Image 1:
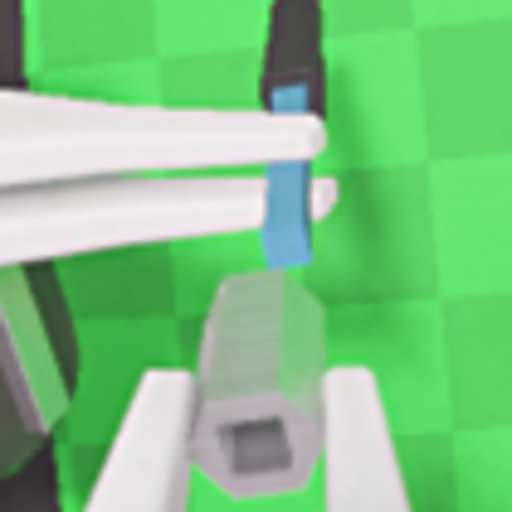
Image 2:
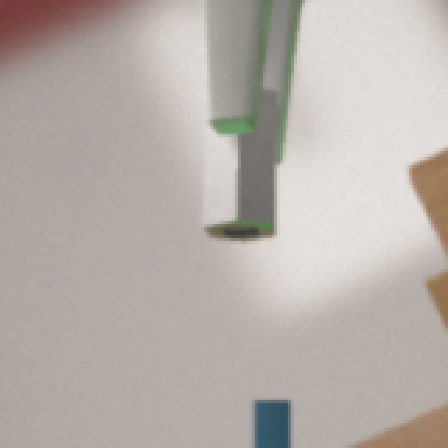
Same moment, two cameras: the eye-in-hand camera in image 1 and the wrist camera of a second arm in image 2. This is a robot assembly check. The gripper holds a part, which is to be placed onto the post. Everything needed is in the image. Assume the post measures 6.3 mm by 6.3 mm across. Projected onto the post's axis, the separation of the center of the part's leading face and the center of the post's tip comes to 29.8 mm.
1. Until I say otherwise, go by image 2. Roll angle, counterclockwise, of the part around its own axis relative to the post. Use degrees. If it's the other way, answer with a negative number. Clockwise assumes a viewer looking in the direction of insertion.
-0.6

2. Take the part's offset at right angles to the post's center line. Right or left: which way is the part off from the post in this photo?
It's off to the left.

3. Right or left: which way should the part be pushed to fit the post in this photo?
It should be pushed to the right.

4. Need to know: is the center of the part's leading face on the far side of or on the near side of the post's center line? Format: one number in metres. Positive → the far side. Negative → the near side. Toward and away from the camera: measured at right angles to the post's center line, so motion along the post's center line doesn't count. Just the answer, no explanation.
-0.0003
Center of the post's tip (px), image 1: x=285, y=247
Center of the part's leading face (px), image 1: x=264, y=316
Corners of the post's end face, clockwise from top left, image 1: x=259, y=232, x=302, y=224, x=311, y=262, x=269, y=269
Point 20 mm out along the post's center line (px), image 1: x=283, y=314
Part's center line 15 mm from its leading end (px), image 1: x=259, y=384
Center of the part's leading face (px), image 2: x=240, y=232
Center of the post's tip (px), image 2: x=272, y=400
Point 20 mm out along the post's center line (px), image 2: x=272, y=286
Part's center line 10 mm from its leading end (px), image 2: x=242, y=180
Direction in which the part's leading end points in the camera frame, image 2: [0.00, 1.00, -0.09]
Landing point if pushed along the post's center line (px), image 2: x=239, y=399
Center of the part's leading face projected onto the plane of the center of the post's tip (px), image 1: x=272, y=213
